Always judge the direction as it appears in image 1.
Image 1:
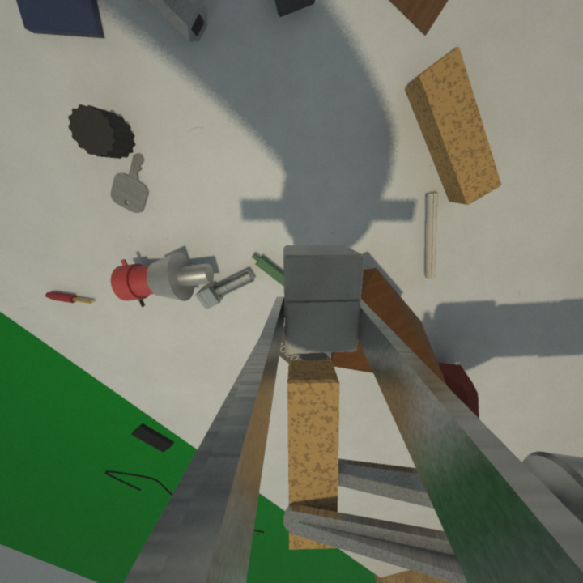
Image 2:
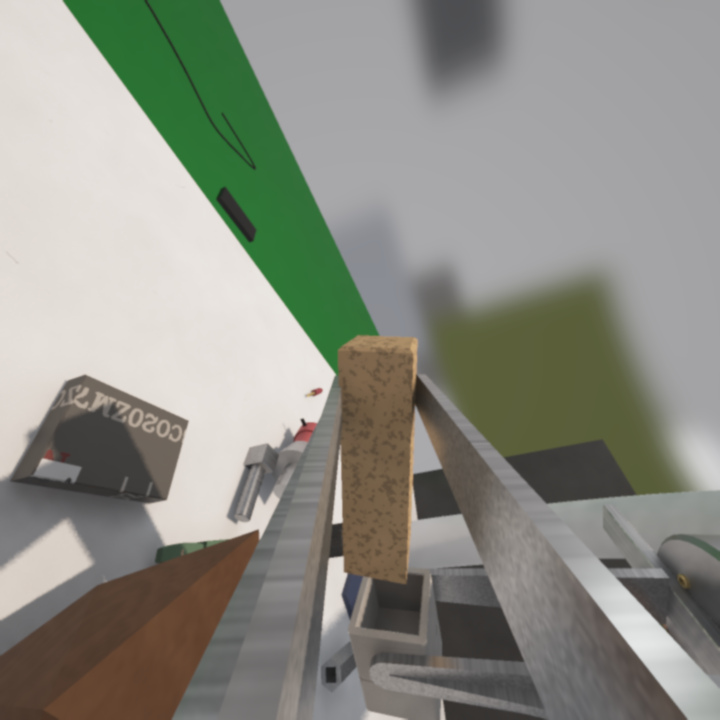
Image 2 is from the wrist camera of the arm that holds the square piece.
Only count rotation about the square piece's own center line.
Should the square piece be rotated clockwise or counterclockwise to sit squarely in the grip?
clockwise
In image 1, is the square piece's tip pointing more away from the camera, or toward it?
toward
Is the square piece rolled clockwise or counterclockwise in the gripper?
counterclockwise
